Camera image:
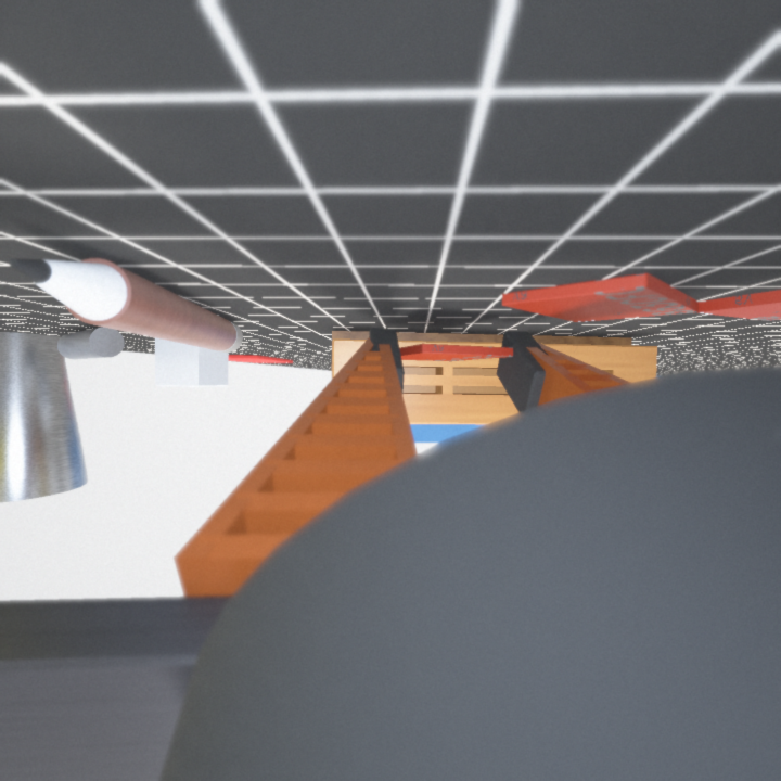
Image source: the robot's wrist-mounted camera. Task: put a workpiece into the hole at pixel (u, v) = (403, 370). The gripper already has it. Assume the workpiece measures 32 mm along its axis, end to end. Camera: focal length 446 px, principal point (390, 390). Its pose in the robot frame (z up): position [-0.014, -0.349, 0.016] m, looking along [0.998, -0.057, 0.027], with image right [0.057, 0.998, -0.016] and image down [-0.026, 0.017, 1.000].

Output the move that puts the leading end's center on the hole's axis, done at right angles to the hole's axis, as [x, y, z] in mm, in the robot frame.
[-0.4, -2.8, 4.0]
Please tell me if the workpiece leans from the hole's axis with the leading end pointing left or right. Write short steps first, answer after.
Leading end at (415, 356)
30 mm back along its center line: (466, 350)
If it were straight, that would be at (432, 350)
The difference has a component of 34.4 px right
At about 4.24 px/mm, that's 34.4 / 4.24 = 8.1 mm
Its rear end leans asin(8.1 / 30) = 16° that way, so its leading end points left
Final answer: Left
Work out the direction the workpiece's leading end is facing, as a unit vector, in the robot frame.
[0.92, -0.40, 0.01]
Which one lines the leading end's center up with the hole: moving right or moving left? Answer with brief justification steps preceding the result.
Leading end at (415, 356), hole at (403, 370)
Gap along the axis ≈ 5.5 mm
Pushed straight in, it lands at (412, 357)
Its miss has a component of 9.1 px right
Scale that way ≈ 3.2 px/mm
Offset = 9.1 / 3.2 = 2.8 mm
Final answer: Left
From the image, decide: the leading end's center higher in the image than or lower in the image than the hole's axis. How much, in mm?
Higher, 4.0 mm
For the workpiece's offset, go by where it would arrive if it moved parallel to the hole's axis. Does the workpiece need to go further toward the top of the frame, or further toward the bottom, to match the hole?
Further toward the bottom
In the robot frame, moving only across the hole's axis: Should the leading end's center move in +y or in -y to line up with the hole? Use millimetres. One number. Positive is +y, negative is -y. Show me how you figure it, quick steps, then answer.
Move right ≈ -2.8 mm, along [0.14, 0.99, -0.02]
Move down in the image ≈ 4.0 mm, along [0.00, 0.02, 1.00]
y: -2.8 × 0.99 + 4.0 × 0.02 = -2.7 mm
Final answer: -2.7
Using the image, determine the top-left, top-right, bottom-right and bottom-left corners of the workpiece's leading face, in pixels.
(377, 351), (451, 354), (451, 361), (377, 359)
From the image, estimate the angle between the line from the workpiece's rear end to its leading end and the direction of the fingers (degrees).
32 deg
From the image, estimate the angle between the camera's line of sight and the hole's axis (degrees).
6 deg
